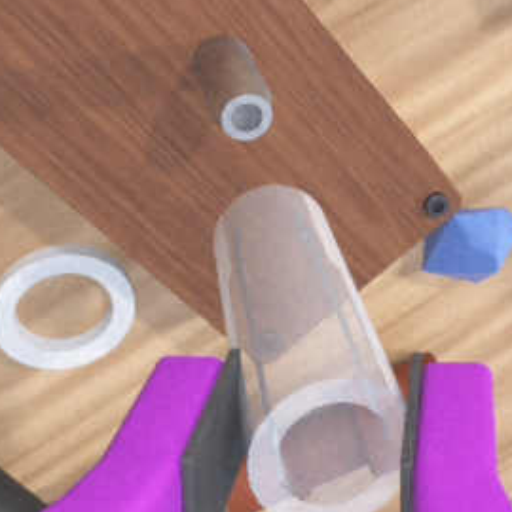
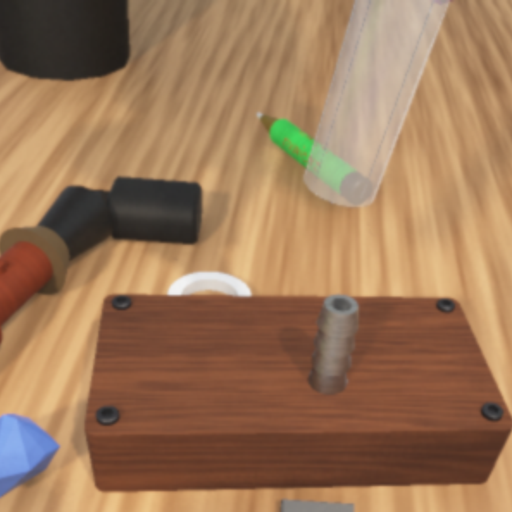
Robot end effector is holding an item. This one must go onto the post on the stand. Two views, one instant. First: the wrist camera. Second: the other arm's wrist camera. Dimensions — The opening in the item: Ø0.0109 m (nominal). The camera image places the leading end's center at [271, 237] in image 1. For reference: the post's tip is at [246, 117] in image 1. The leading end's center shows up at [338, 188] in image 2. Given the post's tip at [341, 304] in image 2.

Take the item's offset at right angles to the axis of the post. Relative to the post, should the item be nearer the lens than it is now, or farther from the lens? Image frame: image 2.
Nearer
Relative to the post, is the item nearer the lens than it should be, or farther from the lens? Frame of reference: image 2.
Farther
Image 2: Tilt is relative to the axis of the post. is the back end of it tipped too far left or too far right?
right
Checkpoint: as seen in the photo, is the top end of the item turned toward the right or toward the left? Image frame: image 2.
right
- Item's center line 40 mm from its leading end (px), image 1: [317, 395]
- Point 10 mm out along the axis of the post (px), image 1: [258, 144]
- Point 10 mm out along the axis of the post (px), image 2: [347, 268]
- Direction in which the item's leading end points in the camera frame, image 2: [-0.24, 0.68, 0.70]
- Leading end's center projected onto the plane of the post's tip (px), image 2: [323, 291]
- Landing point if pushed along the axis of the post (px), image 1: [237, 151]
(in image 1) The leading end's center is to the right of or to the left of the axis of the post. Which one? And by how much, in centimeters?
Left, 0.35 cm
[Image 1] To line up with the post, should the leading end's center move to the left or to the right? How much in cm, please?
Right, 0.35 cm
